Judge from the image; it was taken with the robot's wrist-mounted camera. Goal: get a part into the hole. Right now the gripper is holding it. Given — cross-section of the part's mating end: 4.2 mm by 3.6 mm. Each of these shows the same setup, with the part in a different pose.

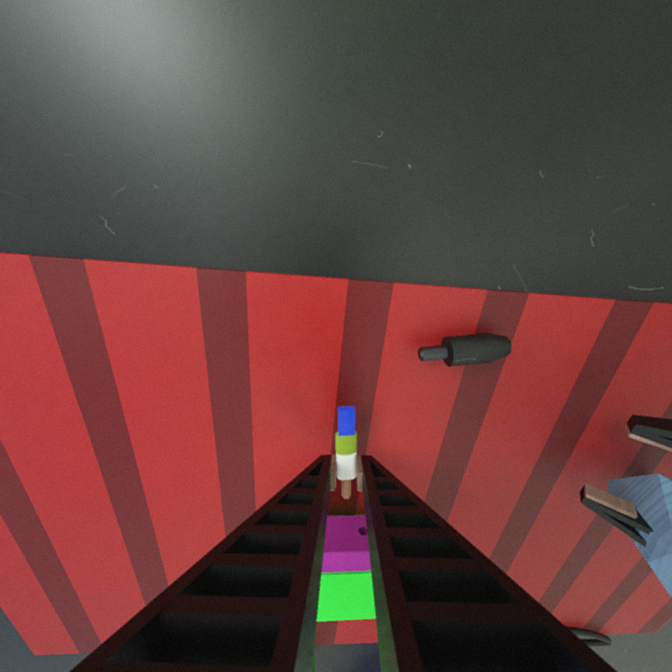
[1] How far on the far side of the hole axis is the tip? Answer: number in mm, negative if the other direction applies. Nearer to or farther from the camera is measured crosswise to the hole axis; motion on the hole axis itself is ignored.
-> 0.5
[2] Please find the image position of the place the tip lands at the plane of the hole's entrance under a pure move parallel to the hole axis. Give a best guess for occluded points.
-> (344, 526)
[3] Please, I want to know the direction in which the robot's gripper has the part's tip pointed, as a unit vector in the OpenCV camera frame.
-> [0.01, 0.91, 0.42]
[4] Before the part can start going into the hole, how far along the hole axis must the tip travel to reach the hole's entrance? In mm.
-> 21.1 mm

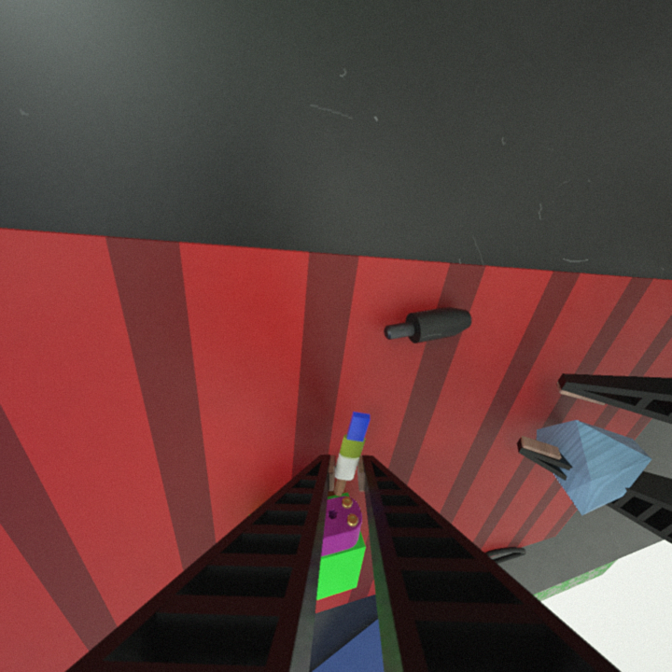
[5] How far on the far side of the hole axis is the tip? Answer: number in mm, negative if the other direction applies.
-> 2.9
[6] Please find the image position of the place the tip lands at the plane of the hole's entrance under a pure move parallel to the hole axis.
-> (336, 508)
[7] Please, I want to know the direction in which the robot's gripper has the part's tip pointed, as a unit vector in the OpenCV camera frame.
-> [-0.17, 0.86, 0.49]
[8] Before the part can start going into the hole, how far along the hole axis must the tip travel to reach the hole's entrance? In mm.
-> 12.2 mm

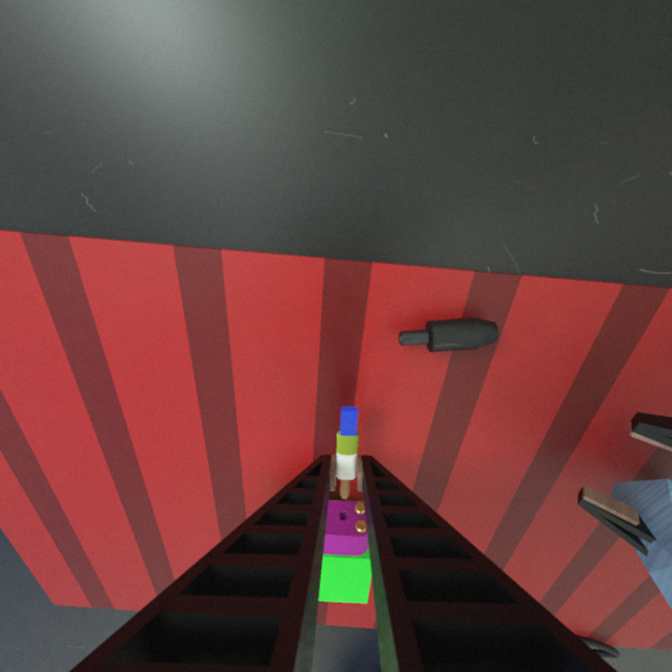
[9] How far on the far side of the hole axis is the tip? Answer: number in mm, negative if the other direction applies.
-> 0.0
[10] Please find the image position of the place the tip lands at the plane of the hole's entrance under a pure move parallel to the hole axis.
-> (343, 515)
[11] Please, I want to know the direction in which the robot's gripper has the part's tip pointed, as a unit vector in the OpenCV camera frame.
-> [-0.03, 0.91, 0.42]
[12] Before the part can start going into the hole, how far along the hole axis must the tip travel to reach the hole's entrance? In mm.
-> 14.4 mm

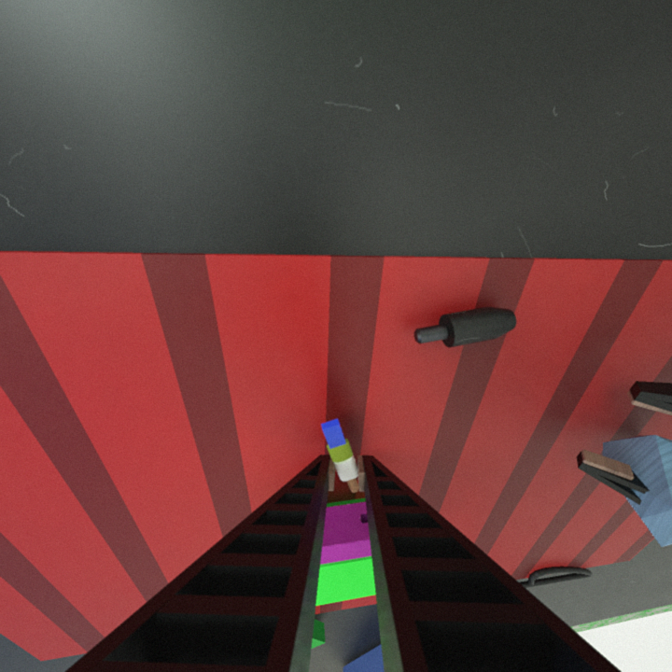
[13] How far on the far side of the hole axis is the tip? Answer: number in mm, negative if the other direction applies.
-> 6.0
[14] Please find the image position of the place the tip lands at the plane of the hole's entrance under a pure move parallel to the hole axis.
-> (354, 503)
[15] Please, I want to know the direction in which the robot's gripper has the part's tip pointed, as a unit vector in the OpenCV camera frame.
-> [0.22, 0.79, 0.57]
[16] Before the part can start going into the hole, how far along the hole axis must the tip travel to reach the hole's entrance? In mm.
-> 11.8 mm

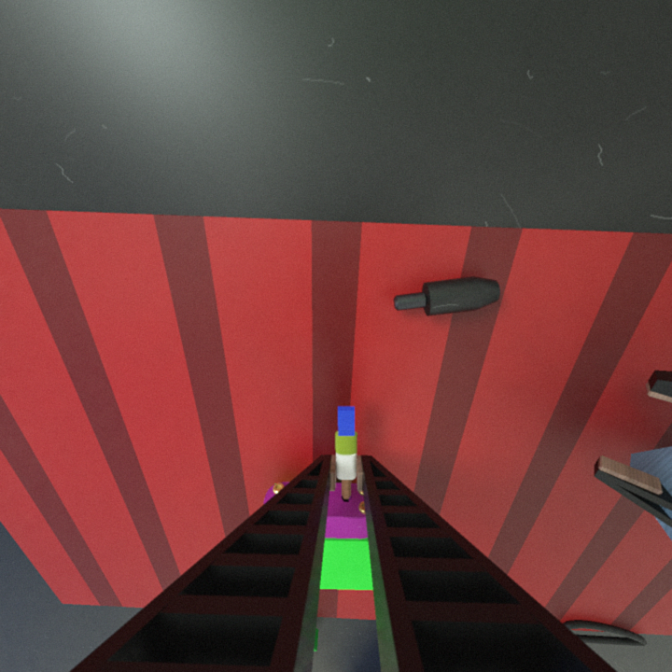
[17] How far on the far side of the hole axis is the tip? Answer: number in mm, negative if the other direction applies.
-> 0.0
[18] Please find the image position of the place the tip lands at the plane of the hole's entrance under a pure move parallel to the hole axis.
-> (346, 497)
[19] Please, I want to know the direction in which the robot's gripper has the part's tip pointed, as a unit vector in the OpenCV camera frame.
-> [0.01, 0.91, 0.42]
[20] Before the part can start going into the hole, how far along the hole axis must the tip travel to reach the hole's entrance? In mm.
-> 1.5 mm

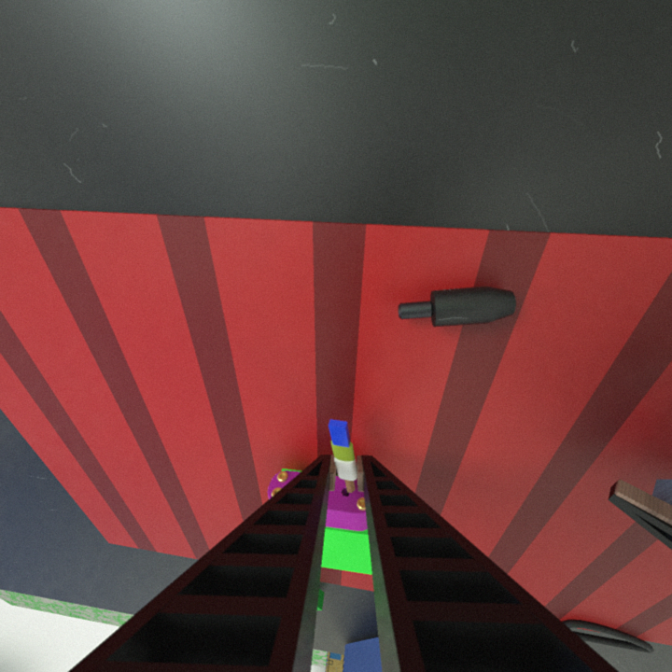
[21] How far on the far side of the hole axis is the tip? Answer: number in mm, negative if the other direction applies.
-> -0.1
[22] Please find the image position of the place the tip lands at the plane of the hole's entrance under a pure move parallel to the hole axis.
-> (350, 492)
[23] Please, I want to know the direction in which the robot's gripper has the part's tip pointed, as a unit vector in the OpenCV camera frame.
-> [0.12, 0.80, 0.58]
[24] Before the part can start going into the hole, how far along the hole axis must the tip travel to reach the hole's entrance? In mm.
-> 2.7 mm

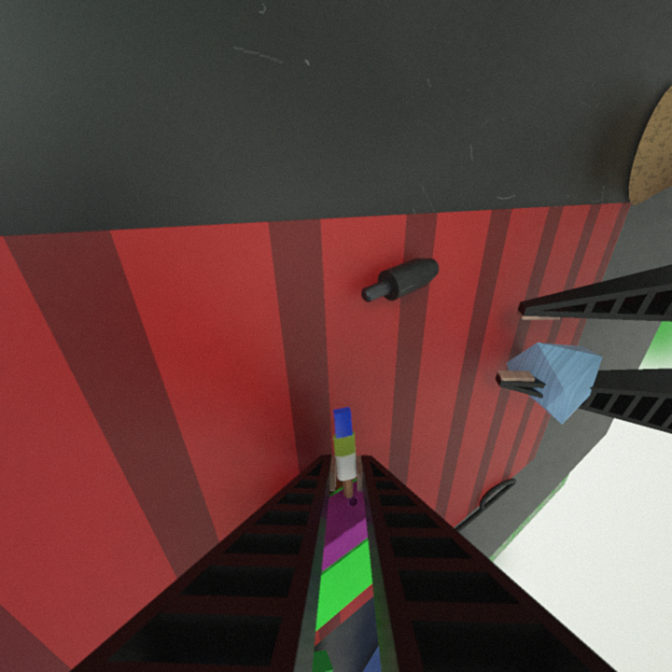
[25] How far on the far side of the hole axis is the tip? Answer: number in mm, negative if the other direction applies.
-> 3.1
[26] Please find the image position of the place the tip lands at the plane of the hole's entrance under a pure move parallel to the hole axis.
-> (348, 494)
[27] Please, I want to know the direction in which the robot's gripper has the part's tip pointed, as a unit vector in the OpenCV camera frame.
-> [0.07, 0.90, 0.44]
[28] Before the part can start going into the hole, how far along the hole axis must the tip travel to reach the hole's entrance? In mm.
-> 0.2 mm
